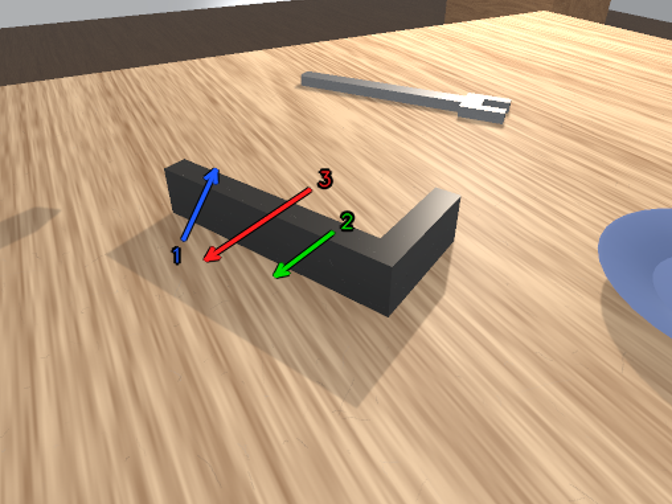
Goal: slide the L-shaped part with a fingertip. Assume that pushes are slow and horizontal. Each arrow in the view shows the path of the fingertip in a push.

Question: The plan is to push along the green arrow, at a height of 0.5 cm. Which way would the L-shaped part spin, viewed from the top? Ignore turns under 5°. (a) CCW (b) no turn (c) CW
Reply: b
